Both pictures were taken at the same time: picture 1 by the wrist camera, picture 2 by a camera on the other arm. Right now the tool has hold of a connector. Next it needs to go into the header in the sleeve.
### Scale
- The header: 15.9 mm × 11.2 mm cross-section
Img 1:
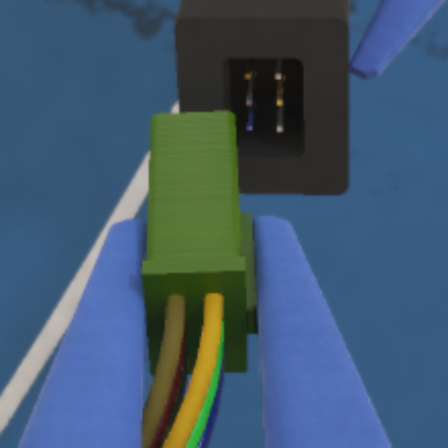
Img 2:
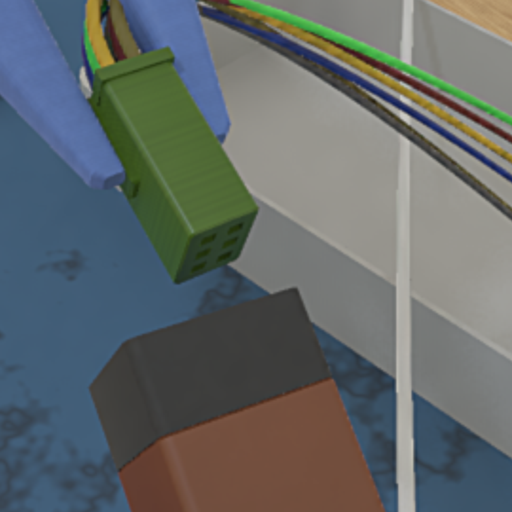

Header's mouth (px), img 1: (263, 108)
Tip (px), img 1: (194, 155)
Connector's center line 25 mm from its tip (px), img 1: (196, 306)
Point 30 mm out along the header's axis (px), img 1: (249, 242)
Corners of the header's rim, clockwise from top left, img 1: (221, 57), (303, 58), (304, 157), (225, 156)
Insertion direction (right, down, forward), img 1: [0.08, -0.39, 0.92]
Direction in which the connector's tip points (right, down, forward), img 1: [-0.03, -0.54, 0.84]
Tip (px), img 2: (216, 248)
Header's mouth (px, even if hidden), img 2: (188, 339)
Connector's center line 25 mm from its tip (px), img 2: (134, 106)
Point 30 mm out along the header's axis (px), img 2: (113, 136)
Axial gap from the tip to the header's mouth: 11 mm
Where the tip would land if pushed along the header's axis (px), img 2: (244, 322)
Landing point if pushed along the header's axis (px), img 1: (202, 111)

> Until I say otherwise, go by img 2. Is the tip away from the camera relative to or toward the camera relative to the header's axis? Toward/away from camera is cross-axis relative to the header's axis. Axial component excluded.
Away

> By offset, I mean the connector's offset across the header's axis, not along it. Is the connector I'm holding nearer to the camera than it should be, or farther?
It's farther than it should be.

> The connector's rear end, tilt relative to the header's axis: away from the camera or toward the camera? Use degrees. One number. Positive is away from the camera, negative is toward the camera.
7.5

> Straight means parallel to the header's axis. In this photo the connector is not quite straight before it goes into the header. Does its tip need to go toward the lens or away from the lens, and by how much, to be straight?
Away from the lens, 7.5°

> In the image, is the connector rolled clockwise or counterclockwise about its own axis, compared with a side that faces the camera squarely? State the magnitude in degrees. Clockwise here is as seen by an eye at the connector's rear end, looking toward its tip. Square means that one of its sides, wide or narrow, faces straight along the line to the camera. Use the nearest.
Counterclockwise, 22.1°

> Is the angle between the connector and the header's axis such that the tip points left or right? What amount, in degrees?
Right, 8.7°
